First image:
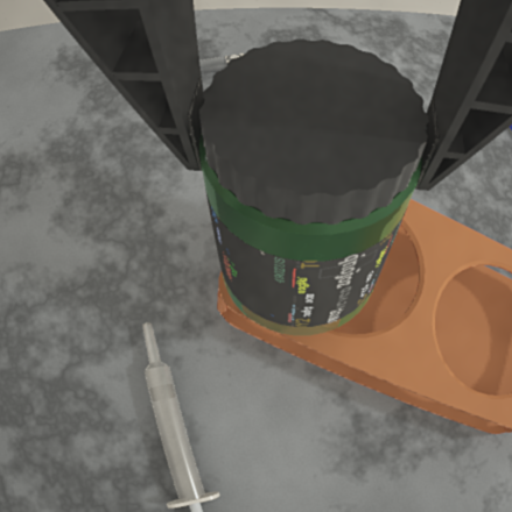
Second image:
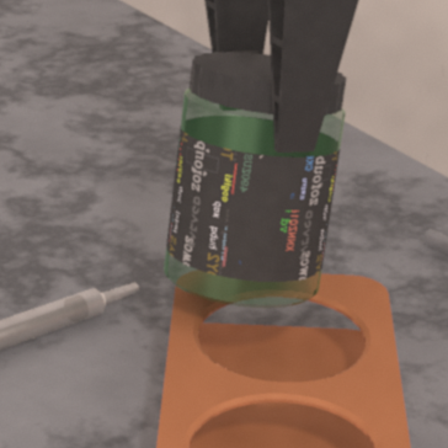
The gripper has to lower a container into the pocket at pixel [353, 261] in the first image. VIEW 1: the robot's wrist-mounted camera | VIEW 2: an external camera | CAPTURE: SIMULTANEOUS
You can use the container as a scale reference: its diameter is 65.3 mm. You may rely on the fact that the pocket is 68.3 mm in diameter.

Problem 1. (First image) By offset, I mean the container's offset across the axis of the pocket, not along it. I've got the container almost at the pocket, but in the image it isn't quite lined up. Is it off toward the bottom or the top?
bottom
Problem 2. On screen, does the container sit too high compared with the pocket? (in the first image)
No
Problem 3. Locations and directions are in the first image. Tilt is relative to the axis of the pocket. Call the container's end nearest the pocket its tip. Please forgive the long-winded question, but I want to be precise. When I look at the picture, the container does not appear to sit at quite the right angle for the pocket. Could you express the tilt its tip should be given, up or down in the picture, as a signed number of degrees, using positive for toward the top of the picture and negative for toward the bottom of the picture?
+9°
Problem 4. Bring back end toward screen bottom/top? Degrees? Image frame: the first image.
Toward screen bottom, 9°
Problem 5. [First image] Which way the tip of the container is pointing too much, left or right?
It points too much to the right.
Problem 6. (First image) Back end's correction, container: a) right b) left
a
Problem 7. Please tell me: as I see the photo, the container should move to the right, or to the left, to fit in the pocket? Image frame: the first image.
To the right
